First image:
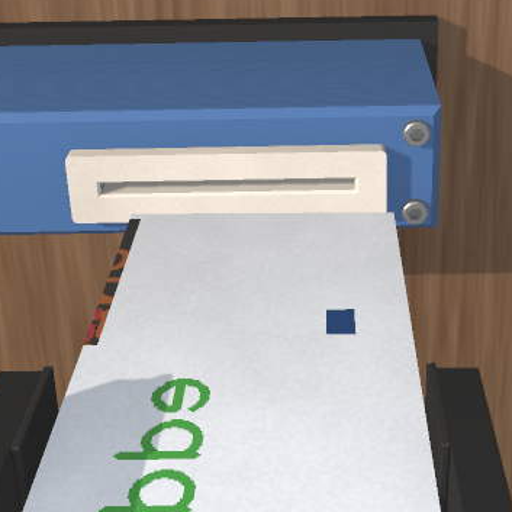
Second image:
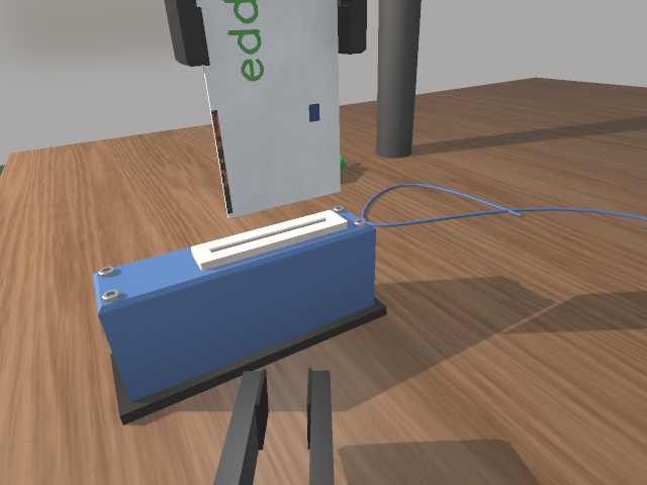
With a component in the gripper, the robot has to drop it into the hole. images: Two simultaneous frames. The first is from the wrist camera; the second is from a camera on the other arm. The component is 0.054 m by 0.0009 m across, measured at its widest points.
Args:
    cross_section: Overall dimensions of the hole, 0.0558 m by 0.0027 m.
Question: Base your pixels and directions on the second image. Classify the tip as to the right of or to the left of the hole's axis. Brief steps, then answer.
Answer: Tip at x=287, y=204, hole at x=272, y=233
Gap along the axis ≈ 12.2 mm
Pushed straight in, it lands at x=289, y=228
Its miss has a component of 17.2 px to the right
Scale that way ≈ 2.23 px/mm
Offset = 17.2 / 2.23 = 7.7 mm
Answer: Right
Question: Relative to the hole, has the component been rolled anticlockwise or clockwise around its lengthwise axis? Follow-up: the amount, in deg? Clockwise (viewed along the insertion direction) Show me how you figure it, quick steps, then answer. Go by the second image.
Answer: Across its tip, its midline runs from x=231, y=217 to x=337, y=192
Matched to the hole, that would run from x=231, y=218 to x=337, y=192
So it's rolled about 1° clockwise
Answer: Clockwise, 1°
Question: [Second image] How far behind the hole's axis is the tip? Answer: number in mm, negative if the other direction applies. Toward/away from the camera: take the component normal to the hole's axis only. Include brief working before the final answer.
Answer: The second image: tip at x=287, y=204, hole at x=272, y=233
The first image: tip at x=262, y=214, hole at x=227, y=187
Let g be the gap along the axis, d the offset away from the second image's camera, and s the offset to the right in the second image
s ≈ 7.7 mm
In the second image it looks 12.2 mm out along the axis: 0.89 g + 0.45 d - 0.01 s = 12.2
In the first image it looks 4.2 mm out along the axis: 0.47 g - 0.87 d + 0.15 s = 4.2
Solving: g = 12.2 mm, d = 3.1 mm
Answer: 3.1
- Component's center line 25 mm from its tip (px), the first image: x=255, y=282
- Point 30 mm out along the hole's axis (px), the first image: x=213, y=262
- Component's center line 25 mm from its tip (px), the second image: x=282, y=148
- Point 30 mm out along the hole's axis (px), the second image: x=265, y=168
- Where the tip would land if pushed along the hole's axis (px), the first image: x=265, y=186
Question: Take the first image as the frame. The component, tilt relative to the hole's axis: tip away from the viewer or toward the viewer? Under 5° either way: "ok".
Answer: ok
